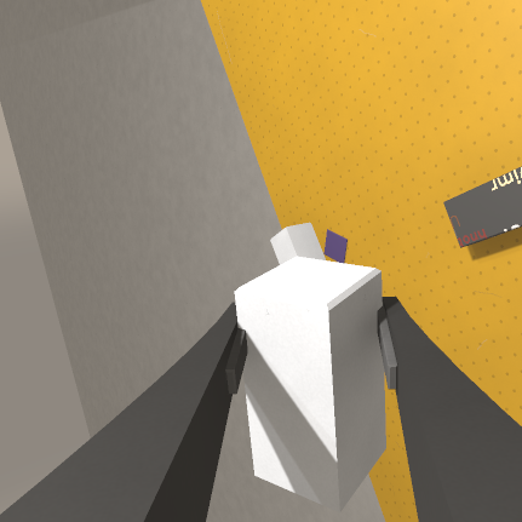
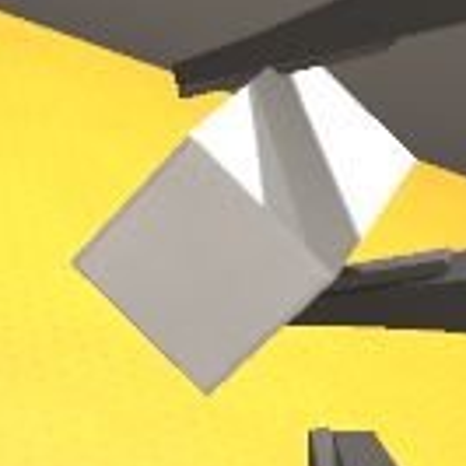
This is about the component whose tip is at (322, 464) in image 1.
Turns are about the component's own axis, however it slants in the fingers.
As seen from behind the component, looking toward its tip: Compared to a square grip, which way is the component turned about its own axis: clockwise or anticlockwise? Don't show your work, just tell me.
Clockwise
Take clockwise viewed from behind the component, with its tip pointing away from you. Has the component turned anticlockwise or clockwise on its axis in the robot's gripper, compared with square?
Clockwise
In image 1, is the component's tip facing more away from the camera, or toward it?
Away
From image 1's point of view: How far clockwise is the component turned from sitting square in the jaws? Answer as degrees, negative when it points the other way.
31
